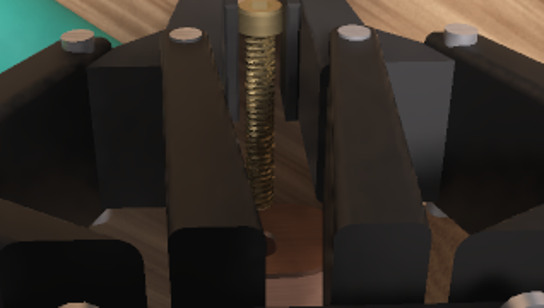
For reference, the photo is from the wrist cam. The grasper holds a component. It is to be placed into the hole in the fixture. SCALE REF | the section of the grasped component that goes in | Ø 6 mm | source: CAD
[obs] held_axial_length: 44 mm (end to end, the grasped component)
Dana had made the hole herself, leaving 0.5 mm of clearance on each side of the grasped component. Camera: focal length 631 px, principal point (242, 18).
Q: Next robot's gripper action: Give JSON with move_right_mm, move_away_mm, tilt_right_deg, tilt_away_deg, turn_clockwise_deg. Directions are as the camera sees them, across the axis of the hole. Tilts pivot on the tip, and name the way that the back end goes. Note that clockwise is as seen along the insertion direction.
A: {"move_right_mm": -0.1, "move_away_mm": -0.6, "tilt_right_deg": -1, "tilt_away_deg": 0, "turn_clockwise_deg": 0}

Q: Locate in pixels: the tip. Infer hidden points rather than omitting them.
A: (260, 201)

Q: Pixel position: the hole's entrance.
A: (260, 243)

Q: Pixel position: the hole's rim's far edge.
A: (260, 233)

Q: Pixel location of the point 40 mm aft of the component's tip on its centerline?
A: (260, 27)

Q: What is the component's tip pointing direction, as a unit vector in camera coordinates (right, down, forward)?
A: [0.01, 0.94, 0.35]

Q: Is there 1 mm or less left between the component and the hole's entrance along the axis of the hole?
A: no

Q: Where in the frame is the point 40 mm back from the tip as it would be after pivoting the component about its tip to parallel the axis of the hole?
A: (255, 27)
